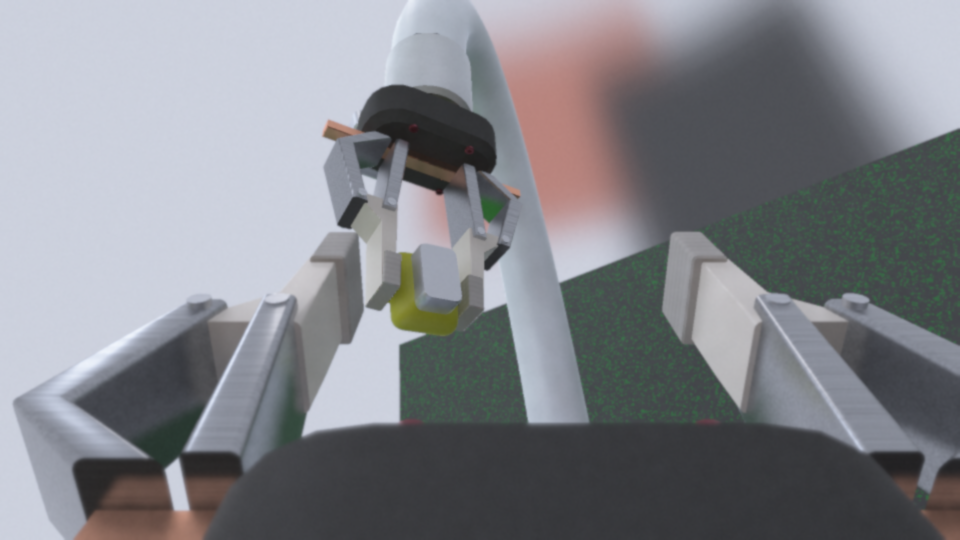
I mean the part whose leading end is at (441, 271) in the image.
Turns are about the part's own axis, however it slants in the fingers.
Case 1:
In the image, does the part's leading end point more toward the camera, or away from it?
toward
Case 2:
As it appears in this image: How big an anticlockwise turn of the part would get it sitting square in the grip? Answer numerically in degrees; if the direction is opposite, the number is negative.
-6
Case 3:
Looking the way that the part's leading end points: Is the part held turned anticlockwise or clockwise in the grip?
clockwise
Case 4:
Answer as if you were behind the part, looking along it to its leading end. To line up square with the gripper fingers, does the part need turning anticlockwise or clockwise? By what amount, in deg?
anticlockwise, 6 deg
